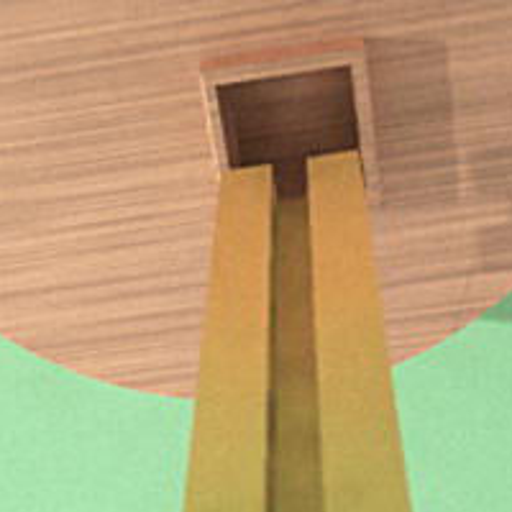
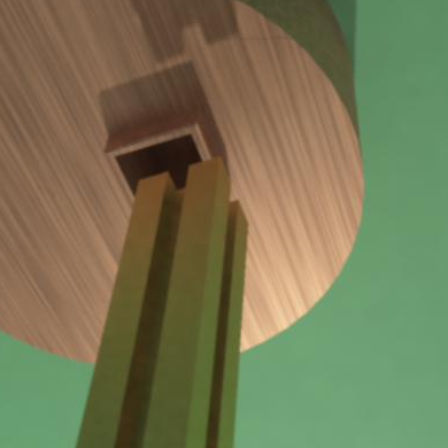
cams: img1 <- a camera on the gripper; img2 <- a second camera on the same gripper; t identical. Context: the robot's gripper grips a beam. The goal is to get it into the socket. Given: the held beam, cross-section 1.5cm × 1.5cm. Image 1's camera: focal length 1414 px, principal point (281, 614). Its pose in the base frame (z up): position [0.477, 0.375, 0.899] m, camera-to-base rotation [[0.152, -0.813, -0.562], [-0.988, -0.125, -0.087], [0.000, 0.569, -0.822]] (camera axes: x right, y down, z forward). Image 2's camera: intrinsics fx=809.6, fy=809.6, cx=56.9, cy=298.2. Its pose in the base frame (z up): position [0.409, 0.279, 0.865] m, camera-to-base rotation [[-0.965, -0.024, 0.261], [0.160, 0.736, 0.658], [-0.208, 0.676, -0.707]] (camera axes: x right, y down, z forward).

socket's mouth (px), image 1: (293, 144)
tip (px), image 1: (299, 228)
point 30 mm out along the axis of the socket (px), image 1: (295, 236)
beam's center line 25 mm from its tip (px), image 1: (302, 318)
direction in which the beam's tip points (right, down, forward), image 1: [0.00, -0.57, 0.82]
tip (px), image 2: (194, 202)
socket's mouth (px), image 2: (166, 178)
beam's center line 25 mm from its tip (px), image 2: (179, 296)
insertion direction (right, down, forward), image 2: [0.21, -0.68, 0.71]
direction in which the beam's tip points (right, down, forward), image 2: [0.21, -0.68, 0.71]
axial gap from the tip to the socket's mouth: 10.0 mm
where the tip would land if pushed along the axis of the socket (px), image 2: (198, 170)
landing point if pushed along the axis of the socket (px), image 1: (298, 198)

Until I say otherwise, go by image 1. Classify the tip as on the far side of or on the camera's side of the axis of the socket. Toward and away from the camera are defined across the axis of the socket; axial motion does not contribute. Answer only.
far side

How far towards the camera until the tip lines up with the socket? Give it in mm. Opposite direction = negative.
6.3

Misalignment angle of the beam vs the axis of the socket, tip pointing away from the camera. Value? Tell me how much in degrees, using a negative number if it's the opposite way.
0

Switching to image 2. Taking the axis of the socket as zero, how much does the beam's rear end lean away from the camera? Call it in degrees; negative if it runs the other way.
0
